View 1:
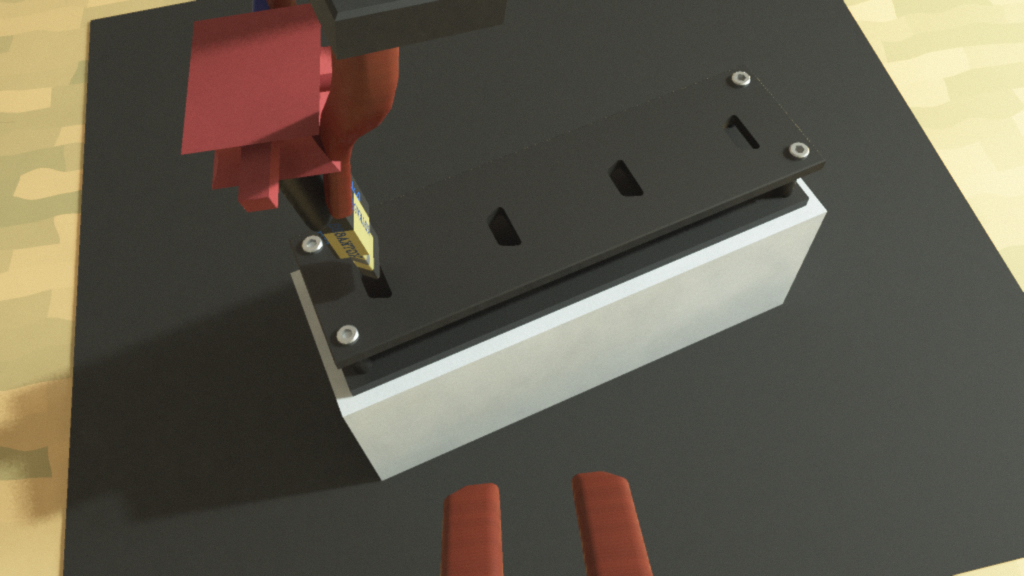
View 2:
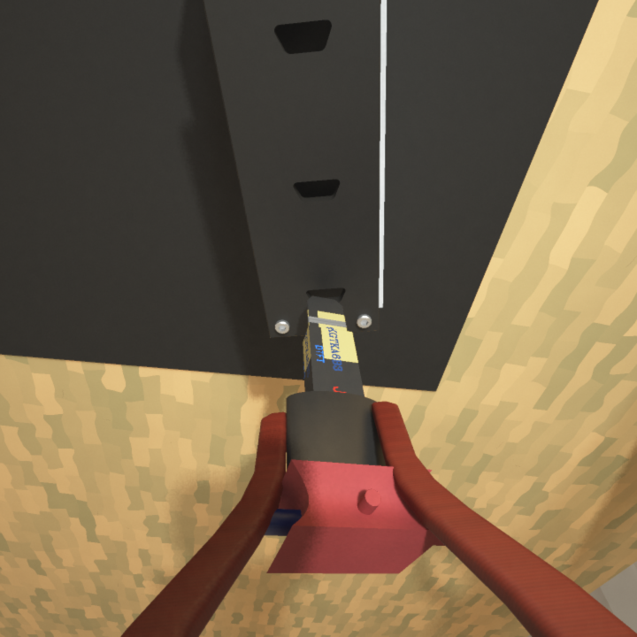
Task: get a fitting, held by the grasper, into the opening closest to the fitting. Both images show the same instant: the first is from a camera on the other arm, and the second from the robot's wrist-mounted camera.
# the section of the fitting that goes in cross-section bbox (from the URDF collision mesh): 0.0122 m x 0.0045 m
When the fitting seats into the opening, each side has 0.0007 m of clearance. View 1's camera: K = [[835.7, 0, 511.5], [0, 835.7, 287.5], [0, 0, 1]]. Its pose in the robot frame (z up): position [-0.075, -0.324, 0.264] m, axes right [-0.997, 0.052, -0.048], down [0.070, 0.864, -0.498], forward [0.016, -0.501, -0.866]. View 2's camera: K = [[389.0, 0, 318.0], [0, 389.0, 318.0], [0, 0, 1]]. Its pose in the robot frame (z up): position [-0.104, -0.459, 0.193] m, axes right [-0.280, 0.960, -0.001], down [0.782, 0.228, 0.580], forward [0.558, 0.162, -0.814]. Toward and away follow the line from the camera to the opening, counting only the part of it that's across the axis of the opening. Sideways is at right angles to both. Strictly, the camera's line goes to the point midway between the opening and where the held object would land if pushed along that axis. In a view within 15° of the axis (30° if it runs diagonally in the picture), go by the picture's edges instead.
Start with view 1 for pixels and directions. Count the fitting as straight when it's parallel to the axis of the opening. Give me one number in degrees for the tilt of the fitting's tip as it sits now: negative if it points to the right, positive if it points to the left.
-6°
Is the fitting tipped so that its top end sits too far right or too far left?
left
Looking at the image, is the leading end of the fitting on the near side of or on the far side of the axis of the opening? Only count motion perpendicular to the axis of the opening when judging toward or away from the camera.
far side
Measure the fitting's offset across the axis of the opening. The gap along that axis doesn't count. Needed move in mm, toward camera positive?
1 mm
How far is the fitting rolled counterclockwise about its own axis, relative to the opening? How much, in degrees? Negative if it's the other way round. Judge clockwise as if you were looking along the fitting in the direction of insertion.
-20
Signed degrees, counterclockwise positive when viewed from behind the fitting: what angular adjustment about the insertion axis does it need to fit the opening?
+20
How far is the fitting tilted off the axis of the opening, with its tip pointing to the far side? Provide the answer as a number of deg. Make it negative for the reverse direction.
4
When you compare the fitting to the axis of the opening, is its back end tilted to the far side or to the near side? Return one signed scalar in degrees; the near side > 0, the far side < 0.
4
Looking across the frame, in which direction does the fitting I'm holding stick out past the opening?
To the right.
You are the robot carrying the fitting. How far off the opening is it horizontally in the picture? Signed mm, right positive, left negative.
+1 mm
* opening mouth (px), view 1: (373, 279)
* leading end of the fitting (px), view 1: (373, 263)
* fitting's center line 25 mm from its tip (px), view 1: (343, 216)
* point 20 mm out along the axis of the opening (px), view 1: (357, 237)
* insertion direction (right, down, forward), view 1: [0.05, 0.50, 0.87]
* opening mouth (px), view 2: (326, 296)
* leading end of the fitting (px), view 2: (322, 301)
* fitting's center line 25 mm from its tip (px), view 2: (329, 355)
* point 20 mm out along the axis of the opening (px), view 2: (327, 331)
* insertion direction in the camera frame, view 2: [0.00, -0.58, 0.81]
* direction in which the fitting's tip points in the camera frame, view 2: [-0.07, -0.66, 0.75]
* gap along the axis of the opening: 5 mm
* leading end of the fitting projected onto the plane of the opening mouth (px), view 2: (322, 293)
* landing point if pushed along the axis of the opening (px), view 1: (377, 274)
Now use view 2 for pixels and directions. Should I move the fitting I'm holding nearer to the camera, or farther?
I should move it farther.
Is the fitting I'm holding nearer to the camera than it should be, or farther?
It's nearer than it should be.
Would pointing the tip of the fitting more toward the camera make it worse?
Yes
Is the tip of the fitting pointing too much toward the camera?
Yes
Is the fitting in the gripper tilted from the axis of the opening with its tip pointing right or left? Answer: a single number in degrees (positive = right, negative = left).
-4
